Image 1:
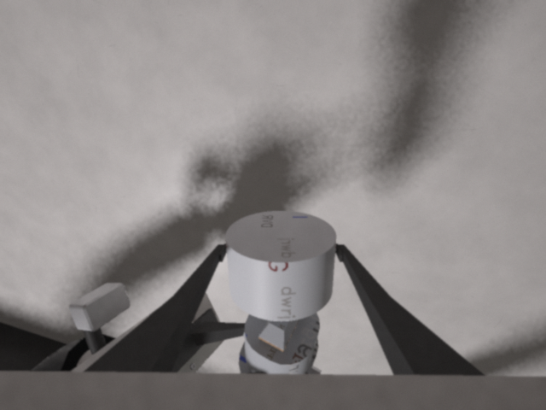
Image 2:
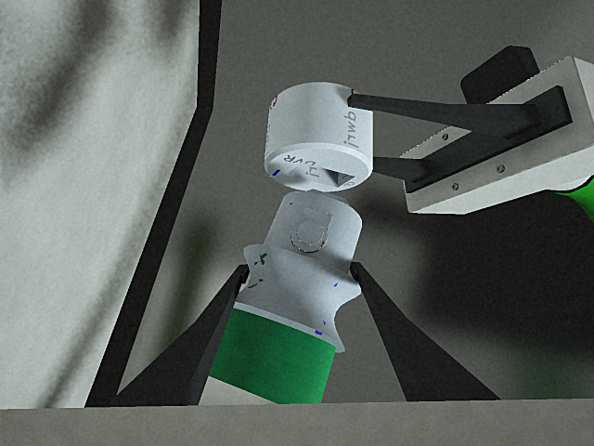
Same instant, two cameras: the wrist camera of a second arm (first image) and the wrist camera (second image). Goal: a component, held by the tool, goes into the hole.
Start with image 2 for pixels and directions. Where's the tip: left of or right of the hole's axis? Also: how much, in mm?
4.3 mm right

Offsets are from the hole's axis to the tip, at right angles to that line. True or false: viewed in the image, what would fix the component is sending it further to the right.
False

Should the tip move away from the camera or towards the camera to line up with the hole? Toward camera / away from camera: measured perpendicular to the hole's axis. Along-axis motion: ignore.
towards

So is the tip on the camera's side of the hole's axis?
no

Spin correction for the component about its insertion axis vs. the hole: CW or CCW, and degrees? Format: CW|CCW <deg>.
CW 27

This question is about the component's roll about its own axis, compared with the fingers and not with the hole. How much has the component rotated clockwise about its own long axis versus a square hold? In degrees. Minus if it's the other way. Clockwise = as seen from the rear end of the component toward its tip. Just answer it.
1

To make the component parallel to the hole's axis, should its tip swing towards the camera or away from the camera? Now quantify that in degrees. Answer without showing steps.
13 deg towards

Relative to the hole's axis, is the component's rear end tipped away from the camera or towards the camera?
towards

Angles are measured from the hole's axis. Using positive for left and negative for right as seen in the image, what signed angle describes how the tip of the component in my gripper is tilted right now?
-15°

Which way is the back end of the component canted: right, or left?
It's canted left.
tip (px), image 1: (284, 313)
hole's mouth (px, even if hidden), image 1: (284, 290)
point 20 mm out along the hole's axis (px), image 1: (284, 320)
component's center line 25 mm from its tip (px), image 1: (281, 336)
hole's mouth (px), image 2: (320, 175)
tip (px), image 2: (328, 198)
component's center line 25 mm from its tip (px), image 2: (312, 239)
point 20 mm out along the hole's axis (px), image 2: (319, 212)
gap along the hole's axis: 11.4 mm
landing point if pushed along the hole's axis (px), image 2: (328, 177)
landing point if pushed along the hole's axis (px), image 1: (284, 296)
